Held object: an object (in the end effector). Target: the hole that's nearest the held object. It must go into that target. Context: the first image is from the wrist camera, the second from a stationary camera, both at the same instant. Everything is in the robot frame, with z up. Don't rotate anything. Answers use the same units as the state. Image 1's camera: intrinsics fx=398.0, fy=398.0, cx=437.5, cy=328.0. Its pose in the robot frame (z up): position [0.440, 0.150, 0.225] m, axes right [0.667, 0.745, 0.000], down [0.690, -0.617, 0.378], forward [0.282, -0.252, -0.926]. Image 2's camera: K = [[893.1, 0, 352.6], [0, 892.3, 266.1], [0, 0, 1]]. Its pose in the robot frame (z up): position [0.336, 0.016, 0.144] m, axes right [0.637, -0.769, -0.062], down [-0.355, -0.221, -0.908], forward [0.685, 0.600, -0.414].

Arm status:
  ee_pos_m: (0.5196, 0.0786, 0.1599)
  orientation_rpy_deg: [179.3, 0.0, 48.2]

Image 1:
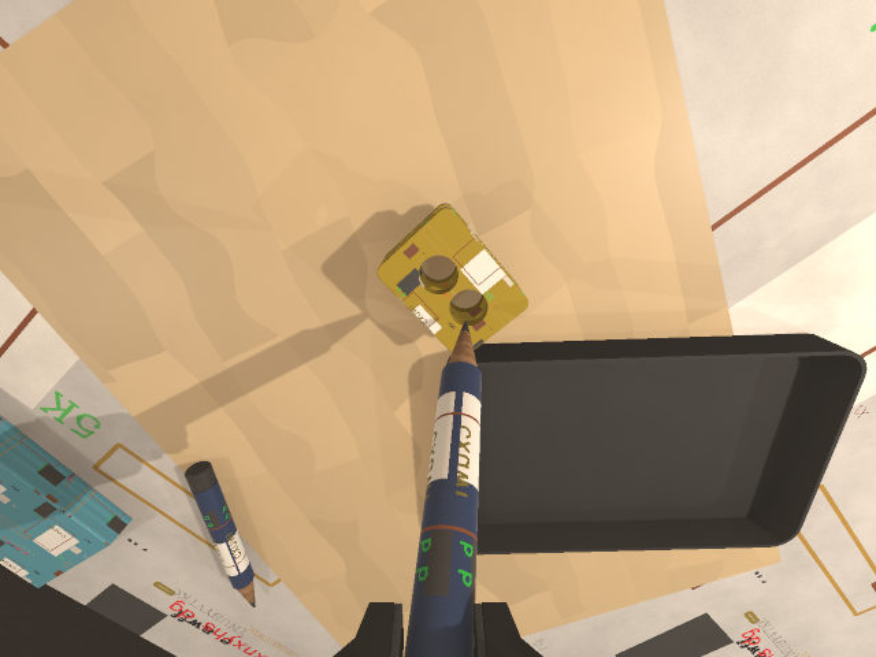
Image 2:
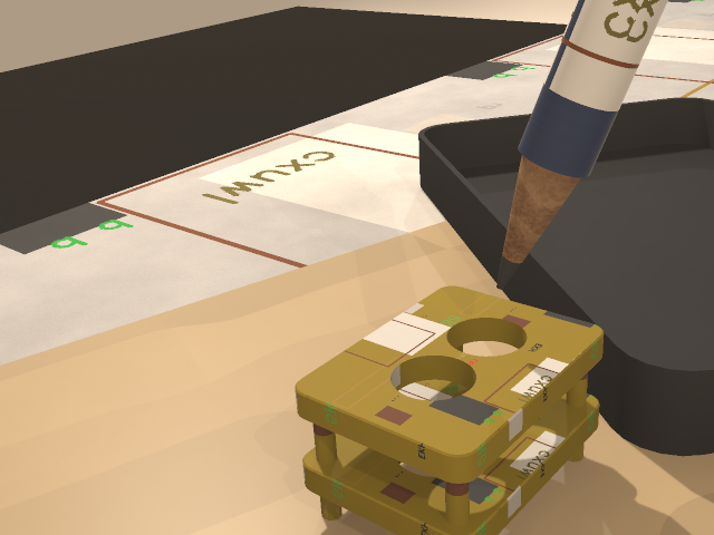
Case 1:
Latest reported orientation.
[179.3, 0.0, 48.2]

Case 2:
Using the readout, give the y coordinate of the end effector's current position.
0.0786 m

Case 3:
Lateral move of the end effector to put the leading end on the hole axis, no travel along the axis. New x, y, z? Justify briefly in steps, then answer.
Now at (0.5196, 0.0786, 0.1599)
Move by (-0.0004, 0.0034, 0.0000)
x: 0.5196 - 0.0004 = 0.5192
y: 0.0786 + 0.0034 = 0.0820
z: 0.1599 + 0.0000 = 0.1599
Answer: (0.5192, 0.0820, 0.1599)

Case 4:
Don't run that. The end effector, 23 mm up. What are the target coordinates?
(0.5196, 0.0786, 0.1829)
